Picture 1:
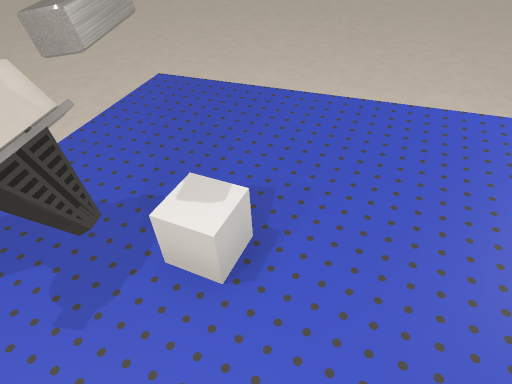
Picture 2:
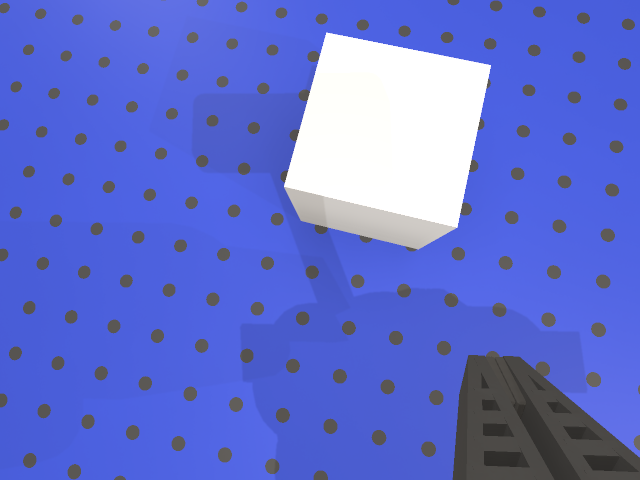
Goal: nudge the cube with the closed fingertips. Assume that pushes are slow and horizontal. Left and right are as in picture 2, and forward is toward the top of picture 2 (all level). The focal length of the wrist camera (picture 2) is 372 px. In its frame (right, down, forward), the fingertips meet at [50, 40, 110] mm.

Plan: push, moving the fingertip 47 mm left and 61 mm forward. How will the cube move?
It slides, and turns clockwise by about 20° (seen from above).

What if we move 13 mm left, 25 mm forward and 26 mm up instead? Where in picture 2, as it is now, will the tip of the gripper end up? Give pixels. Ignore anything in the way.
[468, 291]
